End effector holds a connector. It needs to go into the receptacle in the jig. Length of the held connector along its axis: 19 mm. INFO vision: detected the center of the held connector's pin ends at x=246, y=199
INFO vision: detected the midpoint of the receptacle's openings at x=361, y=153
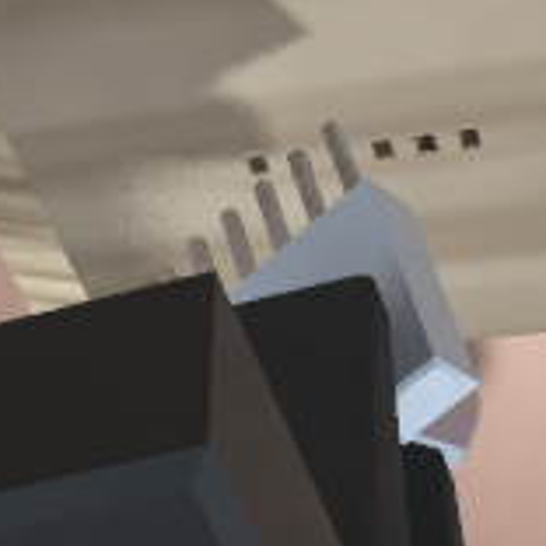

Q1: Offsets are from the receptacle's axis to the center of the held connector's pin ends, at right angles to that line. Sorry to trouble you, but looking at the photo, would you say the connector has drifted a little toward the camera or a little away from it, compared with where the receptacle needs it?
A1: toward

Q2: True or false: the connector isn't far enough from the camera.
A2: True

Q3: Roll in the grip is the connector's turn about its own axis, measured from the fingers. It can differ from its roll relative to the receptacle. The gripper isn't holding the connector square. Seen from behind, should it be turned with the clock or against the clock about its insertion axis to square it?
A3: It should be turned with the clock.

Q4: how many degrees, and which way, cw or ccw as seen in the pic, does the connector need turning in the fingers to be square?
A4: 26.4° cw

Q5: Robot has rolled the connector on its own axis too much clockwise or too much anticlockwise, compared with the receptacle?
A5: anticlockwise

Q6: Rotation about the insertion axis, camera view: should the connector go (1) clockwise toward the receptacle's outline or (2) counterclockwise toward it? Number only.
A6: 1

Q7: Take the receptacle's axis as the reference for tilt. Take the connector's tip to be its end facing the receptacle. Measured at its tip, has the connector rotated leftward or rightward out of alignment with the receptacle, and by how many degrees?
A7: Leftward, 23.7°

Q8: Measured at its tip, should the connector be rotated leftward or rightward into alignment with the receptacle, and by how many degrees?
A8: Rightward, 23.7°
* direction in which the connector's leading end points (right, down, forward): [-0.26, -0.71, 0.65]
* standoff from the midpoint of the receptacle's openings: 7 mm
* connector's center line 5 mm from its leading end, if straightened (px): x=227, y=262
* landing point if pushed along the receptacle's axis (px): x=270, y=115
